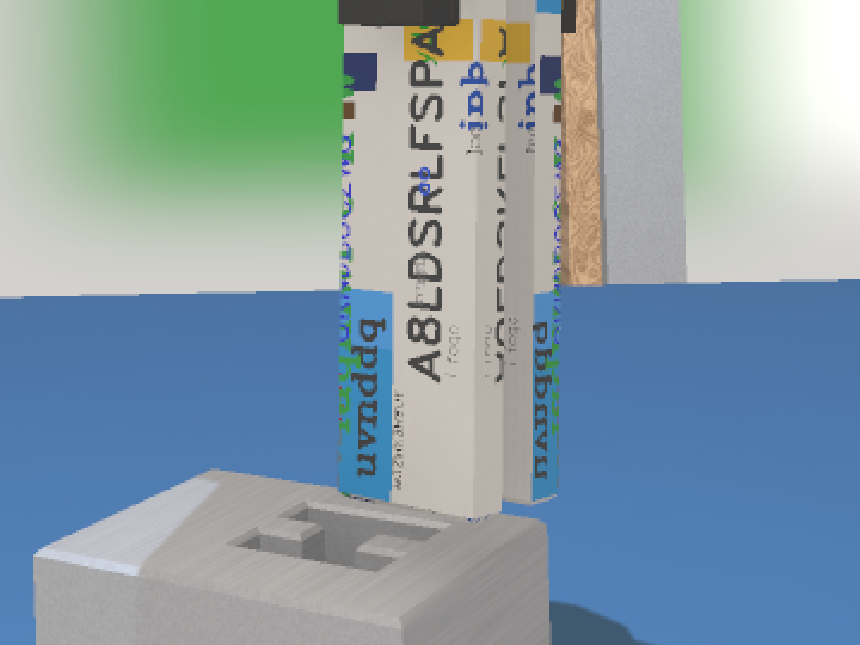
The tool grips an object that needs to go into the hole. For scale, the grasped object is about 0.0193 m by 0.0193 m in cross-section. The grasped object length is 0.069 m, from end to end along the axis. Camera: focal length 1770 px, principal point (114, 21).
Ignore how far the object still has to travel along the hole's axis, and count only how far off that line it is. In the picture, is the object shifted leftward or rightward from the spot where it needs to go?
It's shifted rightward.

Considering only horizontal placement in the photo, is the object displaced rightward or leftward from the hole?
It's displaced rightward.

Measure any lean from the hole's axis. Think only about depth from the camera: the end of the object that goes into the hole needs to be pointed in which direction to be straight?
Away from the camera

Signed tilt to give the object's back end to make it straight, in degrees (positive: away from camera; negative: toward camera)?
-4°

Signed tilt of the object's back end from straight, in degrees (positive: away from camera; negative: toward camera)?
+4°

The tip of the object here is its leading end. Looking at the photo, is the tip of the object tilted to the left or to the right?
To the left.

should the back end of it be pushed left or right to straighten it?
left

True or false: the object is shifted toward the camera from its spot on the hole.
True

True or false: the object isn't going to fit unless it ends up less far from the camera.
False
